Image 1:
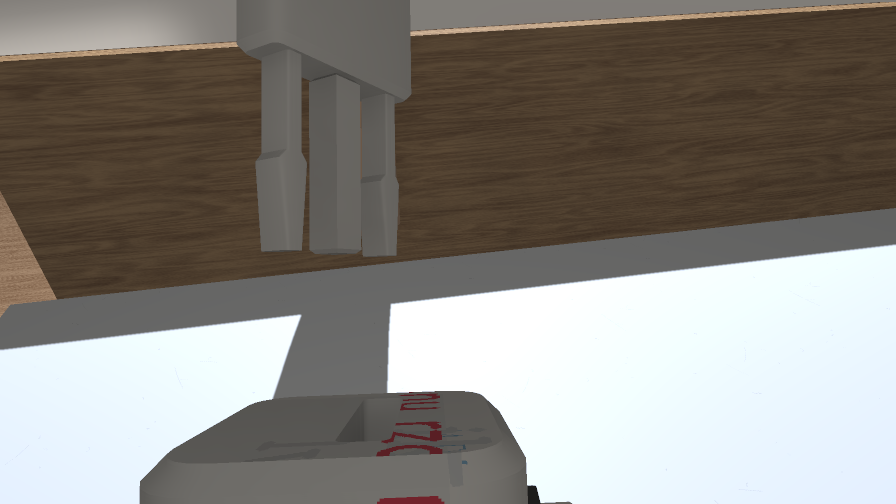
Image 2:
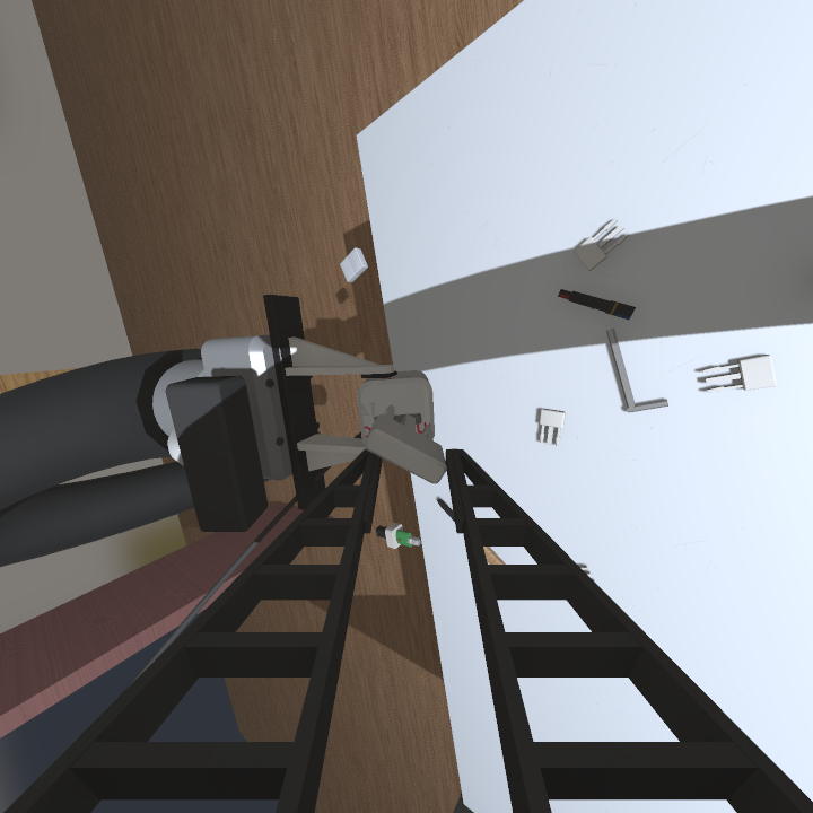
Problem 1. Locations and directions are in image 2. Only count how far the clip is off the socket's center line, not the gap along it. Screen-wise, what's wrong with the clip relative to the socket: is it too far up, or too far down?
It's too far up on the screen.

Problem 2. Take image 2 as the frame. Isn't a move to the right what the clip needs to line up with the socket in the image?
No

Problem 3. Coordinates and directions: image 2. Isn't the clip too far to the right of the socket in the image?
Yes

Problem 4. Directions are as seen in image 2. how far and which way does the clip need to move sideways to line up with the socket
5 mm left

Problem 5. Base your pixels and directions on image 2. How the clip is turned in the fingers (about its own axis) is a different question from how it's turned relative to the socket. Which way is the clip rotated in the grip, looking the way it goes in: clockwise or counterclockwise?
clockwise

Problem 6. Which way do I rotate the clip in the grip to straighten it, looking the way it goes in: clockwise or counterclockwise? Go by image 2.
counterclockwise

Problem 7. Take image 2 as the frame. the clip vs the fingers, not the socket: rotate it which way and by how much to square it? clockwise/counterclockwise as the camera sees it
counterclockwise, 29°

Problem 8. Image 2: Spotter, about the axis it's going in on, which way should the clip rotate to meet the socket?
Counterclockwise
